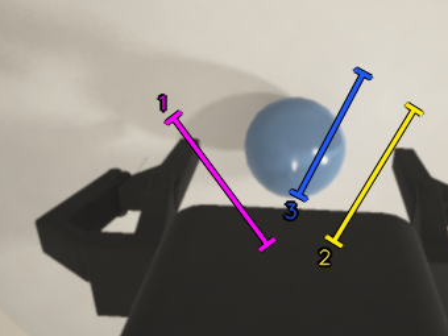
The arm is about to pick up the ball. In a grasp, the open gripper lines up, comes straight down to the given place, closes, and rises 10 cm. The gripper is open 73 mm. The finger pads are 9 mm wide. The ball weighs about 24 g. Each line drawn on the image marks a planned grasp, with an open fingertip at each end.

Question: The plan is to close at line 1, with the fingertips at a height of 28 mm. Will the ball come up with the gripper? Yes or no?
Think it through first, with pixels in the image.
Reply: Open fingertips: (173, 117) and (267, 244)
Way in: clear.
Between the pads: nothing. They close 9 mm to the side of it.
Answer: No
